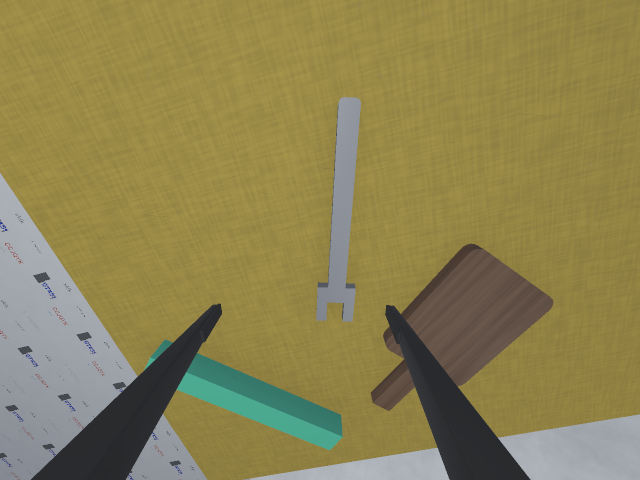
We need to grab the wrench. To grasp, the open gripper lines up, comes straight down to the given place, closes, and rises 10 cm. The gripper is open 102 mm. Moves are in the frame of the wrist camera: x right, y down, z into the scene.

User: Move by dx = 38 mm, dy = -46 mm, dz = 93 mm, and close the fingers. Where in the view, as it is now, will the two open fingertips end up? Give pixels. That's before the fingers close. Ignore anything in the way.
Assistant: (296, 236) and (399, 237)

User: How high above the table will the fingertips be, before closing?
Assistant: 4 mm

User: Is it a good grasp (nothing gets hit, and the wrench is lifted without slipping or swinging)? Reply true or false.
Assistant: true

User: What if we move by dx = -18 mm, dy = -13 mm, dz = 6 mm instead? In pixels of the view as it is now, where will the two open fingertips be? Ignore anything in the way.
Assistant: (197, 284) and (354, 285)

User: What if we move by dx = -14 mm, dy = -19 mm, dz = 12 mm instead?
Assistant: (207, 275) and (360, 276)

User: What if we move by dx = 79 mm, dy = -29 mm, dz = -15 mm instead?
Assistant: (352, 263) and (533, 264)

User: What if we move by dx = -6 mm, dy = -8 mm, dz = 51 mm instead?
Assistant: (238, 281) and (361, 282)

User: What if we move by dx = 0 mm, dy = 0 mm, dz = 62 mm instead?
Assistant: (249, 289) and (366, 289)

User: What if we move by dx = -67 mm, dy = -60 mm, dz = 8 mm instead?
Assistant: (123, 212) and (279, 213)

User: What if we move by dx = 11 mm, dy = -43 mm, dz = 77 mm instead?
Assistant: (265, 239) and (375, 240)

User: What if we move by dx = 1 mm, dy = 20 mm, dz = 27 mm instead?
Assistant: (238, 325) and (377, 326)
